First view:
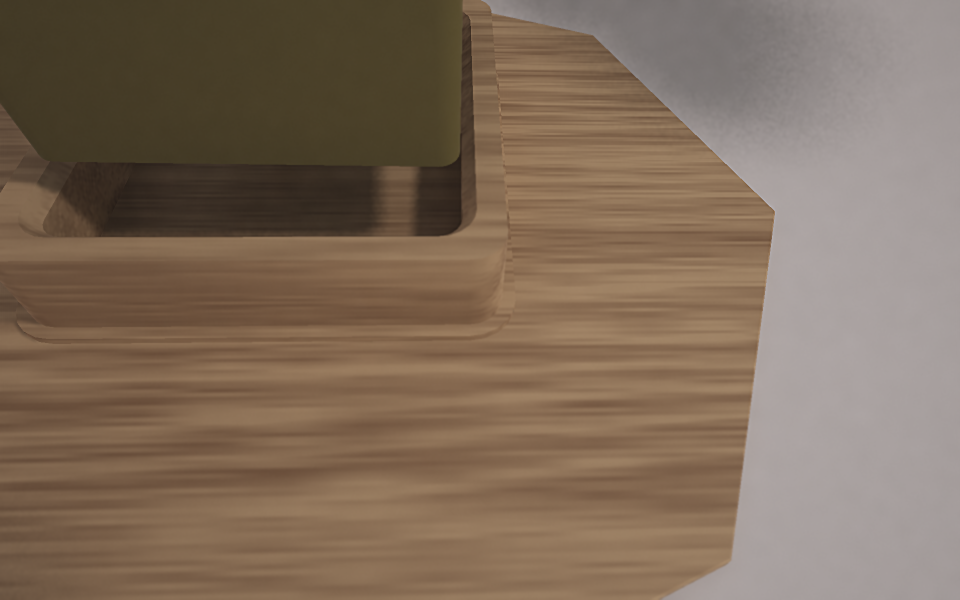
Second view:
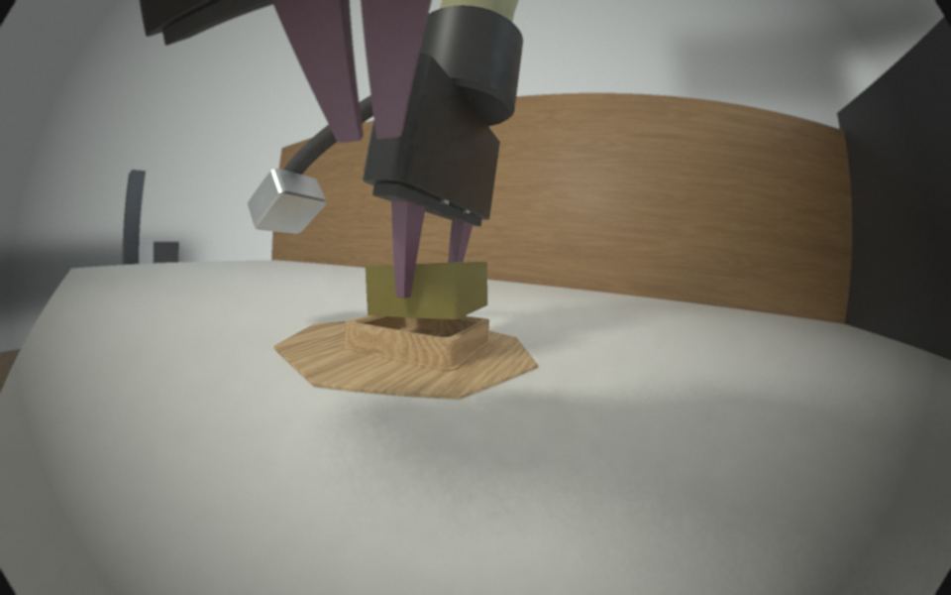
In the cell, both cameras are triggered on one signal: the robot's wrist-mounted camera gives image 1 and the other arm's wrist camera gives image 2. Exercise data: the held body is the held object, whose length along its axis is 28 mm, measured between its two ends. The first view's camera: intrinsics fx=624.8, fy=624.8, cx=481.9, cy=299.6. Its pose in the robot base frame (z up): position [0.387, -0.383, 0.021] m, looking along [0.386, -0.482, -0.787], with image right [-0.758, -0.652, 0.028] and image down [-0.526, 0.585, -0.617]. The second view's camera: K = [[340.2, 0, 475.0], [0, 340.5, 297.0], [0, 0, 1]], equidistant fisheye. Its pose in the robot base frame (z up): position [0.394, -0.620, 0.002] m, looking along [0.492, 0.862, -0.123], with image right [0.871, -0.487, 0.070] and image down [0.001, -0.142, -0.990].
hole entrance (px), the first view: (283, 99)
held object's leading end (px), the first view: (280, 36)
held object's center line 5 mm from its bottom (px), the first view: (273, 6)
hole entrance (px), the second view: (421, 320)
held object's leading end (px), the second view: (431, 310)
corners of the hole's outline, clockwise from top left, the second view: (355, 321), (404, 309), (480, 319), (446, 336)
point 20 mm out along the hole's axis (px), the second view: (423, 288)
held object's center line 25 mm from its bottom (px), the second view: (429, 268)
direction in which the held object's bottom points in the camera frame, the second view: [0.02, 0.99, 0.11]
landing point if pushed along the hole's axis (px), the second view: (430, 322)
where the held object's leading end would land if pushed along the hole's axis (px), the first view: (290, 77)
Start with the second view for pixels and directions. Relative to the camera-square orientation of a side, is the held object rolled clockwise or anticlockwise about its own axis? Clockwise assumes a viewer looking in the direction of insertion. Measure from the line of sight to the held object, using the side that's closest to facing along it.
clockwise
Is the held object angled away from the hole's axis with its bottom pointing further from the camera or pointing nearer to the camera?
nearer
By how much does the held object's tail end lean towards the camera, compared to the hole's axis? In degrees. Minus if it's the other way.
-2
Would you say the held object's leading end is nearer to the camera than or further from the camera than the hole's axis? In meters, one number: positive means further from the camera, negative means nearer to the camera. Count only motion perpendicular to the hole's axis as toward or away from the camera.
-0.003
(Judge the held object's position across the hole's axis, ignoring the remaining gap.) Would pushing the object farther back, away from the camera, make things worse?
No
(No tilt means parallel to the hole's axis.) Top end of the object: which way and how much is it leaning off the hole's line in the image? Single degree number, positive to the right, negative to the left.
-5°
